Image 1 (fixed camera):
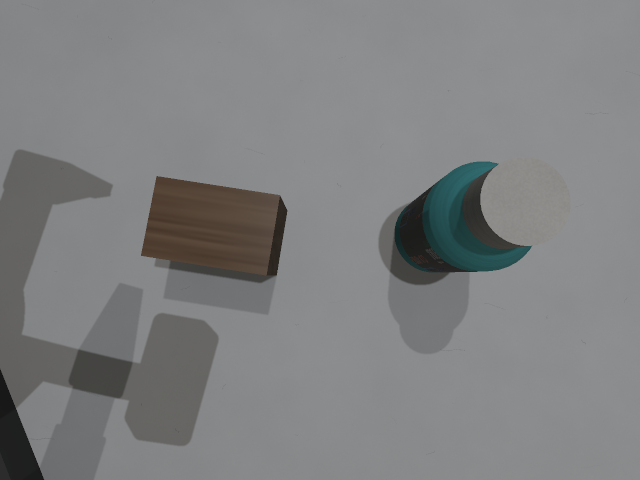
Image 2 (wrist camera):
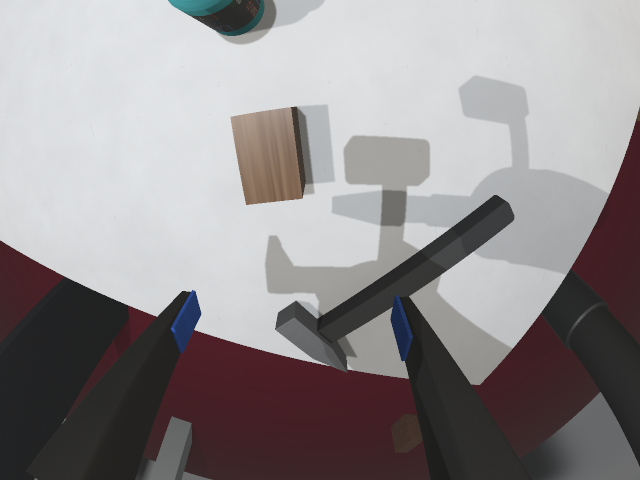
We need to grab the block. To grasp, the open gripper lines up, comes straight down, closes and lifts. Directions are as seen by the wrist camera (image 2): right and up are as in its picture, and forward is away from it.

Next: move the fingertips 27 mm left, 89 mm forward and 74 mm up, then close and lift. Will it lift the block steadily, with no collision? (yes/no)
yes
